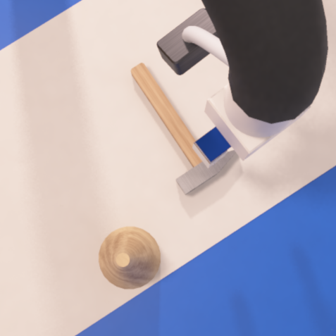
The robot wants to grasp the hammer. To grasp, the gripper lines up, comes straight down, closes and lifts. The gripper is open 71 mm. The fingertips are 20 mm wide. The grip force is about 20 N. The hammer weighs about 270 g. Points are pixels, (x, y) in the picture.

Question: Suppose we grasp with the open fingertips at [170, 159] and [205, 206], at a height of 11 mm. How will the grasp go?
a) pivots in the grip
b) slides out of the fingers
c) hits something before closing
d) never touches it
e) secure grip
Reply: e
